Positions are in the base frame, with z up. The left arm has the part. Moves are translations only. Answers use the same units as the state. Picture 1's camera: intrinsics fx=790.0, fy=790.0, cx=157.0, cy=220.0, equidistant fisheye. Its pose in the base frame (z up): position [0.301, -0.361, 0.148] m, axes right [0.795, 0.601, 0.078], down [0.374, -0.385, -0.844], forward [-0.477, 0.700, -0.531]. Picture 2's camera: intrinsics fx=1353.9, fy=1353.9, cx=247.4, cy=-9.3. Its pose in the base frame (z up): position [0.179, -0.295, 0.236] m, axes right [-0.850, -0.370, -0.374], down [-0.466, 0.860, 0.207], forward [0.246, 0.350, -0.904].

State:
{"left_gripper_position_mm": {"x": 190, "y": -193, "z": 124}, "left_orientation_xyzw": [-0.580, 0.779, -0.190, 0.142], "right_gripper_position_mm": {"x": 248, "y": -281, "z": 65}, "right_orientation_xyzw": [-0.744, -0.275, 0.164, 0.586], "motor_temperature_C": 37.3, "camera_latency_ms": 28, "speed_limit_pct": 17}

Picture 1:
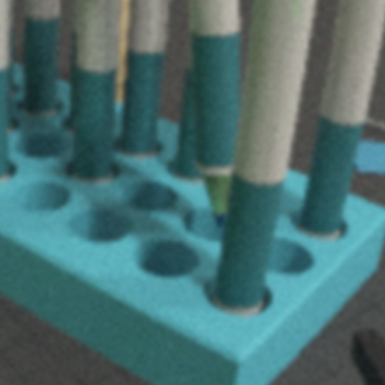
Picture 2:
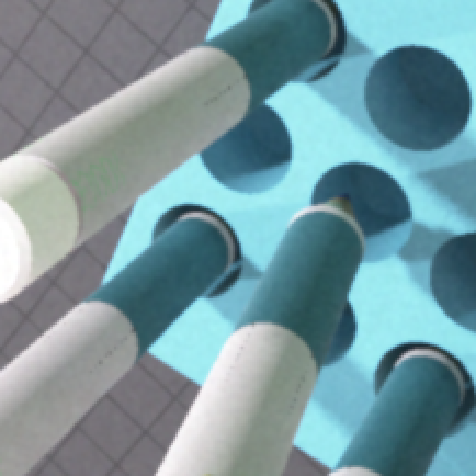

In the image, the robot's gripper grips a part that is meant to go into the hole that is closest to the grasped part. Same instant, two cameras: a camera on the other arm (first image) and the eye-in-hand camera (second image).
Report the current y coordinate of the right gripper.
-281 mm
